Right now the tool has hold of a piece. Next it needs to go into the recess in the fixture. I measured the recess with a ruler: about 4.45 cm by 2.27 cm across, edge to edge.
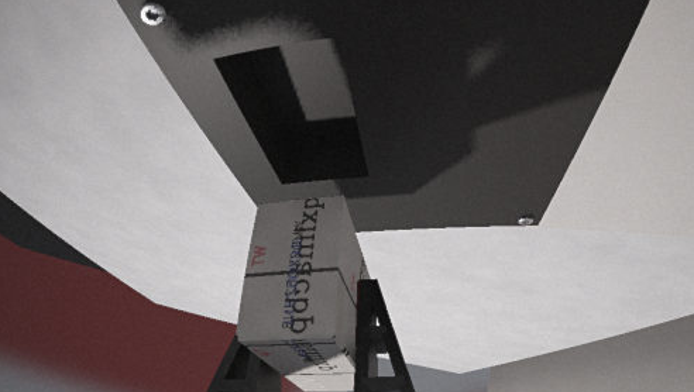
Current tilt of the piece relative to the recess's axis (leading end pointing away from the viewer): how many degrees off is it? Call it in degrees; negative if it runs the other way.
8.2

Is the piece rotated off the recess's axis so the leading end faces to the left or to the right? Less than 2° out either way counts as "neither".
right

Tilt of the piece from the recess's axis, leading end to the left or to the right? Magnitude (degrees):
2.8° right

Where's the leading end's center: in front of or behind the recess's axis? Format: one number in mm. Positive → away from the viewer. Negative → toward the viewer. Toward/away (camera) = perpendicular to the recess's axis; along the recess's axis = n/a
23

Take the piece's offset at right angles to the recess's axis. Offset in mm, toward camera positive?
-23 mm

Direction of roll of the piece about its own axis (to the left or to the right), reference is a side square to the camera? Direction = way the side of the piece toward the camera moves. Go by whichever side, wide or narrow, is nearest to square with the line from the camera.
left
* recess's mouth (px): (302, 125)
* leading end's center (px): (323, 249)
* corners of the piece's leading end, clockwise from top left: (261, 203), (341, 195), (371, 284), (311, 287)
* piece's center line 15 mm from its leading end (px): (318, 307)
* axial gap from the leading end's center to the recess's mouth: 19 mm
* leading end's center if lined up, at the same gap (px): (293, 201)
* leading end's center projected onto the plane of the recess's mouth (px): (327, 182)
